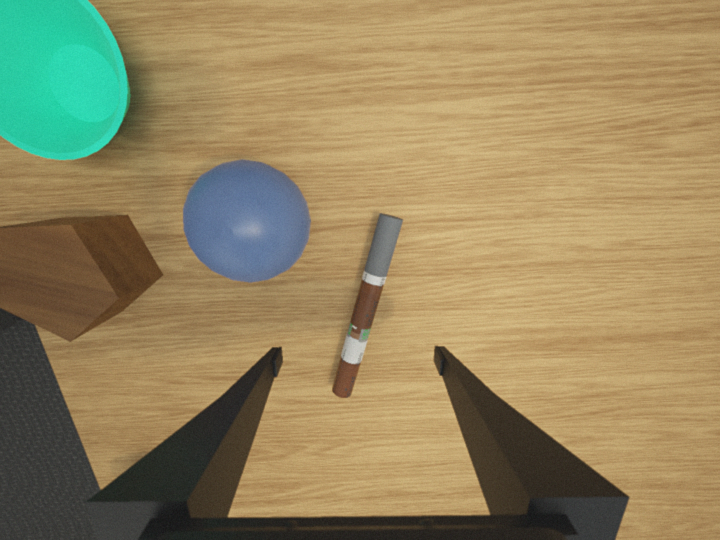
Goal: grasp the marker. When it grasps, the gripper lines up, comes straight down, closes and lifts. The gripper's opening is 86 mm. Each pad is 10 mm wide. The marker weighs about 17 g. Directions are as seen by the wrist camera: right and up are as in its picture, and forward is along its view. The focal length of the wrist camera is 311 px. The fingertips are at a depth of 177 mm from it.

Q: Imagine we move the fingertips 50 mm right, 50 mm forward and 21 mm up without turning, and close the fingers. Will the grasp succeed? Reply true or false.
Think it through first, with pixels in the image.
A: Open fingertips: (368, 306) and (486, 305)
Their height above the table: 4 mm
Way in: a finger hits the marker at (367, 306).
Answer: false

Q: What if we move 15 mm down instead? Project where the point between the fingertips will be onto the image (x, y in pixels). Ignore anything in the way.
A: (358, 380)

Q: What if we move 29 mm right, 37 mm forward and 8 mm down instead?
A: (400, 350)
